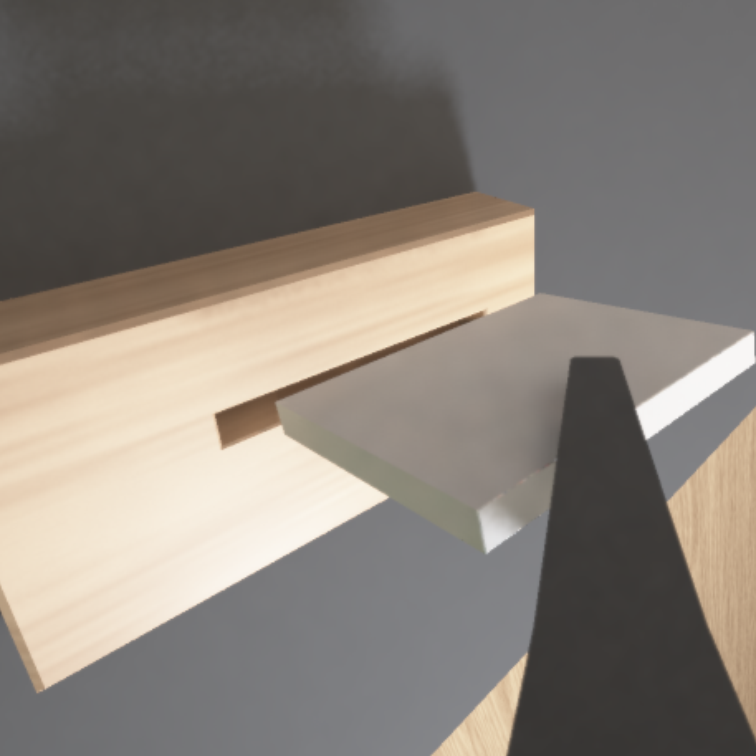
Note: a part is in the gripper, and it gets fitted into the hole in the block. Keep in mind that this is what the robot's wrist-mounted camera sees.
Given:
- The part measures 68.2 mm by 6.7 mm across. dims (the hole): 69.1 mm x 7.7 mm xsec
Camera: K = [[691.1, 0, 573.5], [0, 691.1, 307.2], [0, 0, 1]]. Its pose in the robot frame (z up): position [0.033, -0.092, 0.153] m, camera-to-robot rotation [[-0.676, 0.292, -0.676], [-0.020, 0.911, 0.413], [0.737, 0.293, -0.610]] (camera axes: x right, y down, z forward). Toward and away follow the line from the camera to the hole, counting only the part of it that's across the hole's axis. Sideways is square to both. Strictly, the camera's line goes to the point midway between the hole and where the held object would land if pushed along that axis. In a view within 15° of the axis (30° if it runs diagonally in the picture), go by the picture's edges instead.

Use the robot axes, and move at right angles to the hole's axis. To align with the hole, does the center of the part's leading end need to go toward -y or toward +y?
+y
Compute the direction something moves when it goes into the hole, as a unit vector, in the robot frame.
[0.00, 0.00, -1.00]
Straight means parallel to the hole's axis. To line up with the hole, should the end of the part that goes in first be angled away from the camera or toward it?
toward
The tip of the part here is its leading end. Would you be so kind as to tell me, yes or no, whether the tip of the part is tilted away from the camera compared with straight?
Yes
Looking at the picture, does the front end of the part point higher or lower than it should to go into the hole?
lower
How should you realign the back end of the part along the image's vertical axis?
Tilt it down
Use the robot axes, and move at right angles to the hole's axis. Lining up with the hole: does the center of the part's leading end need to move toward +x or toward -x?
+x
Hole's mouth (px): [372, 369]
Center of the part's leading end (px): [430, 353]
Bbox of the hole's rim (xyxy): [215, 310, 486, 447]
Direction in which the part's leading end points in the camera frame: [-0.72, -0.14, 0.68]
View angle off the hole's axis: 40°
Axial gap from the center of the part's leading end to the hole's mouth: 15 mm
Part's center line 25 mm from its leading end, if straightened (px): [507, 395]
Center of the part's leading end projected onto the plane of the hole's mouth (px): [389, 331]
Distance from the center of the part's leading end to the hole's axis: 10 mm
